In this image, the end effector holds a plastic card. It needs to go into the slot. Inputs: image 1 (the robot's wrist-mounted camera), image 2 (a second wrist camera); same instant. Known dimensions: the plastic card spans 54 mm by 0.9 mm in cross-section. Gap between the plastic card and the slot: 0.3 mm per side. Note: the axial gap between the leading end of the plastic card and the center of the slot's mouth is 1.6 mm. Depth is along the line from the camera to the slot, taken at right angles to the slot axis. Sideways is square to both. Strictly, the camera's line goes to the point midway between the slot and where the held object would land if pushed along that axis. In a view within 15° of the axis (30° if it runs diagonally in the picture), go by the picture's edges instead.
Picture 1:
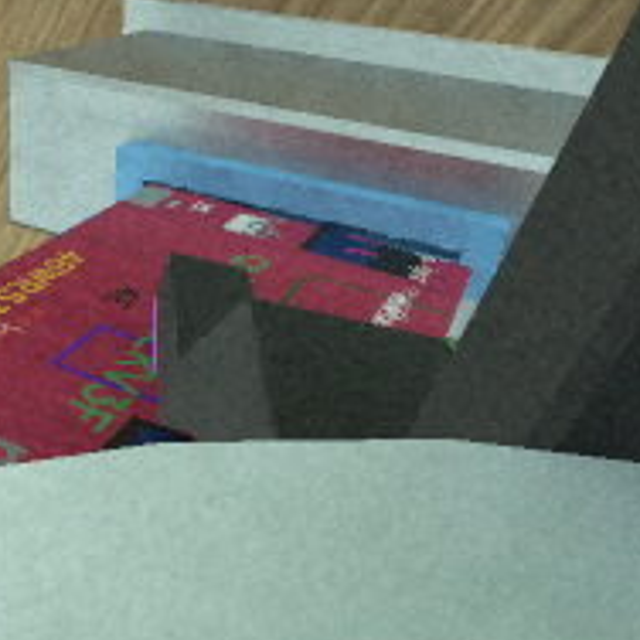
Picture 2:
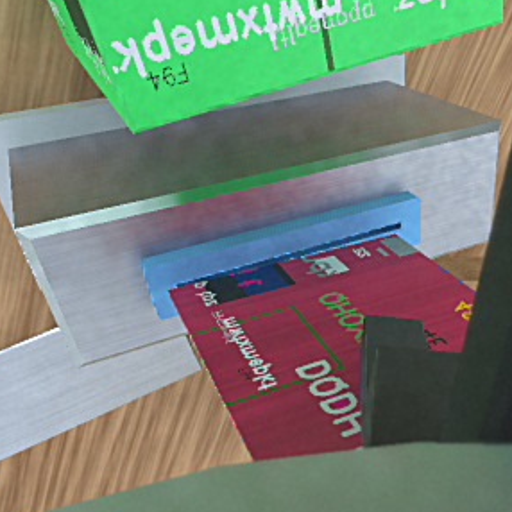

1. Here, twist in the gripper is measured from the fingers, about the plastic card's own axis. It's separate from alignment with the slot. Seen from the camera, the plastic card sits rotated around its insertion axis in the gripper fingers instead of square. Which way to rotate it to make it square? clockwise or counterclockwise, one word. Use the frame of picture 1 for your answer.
clockwise
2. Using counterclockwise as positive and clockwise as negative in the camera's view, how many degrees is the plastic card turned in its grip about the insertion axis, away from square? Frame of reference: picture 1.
+9°
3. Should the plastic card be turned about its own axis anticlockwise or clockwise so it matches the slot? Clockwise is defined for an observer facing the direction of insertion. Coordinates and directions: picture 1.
Anticlockwise
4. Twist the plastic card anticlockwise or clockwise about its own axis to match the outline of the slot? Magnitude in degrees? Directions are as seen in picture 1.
2 degrees anticlockwise
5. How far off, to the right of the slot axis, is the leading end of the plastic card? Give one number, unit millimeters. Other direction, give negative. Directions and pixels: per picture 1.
2.6
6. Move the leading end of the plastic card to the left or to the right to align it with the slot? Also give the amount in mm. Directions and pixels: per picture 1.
2.6 mm left
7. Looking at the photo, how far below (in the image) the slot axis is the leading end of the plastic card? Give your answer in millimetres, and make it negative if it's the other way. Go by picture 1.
0.2
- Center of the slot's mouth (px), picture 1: (288, 218)
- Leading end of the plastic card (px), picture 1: (300, 224)
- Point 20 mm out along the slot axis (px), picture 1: (245, 257)
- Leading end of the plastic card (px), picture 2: (289, 261)
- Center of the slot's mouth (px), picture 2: (297, 255)
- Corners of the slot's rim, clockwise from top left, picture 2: (180, 284), (398, 224), (399, 230), (182, 291)
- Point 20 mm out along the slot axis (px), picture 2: (335, 294)
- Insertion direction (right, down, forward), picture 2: [-0.46, -0.52, 0.72]
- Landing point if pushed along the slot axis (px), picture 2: (287, 258)
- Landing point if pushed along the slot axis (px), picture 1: (303, 222)
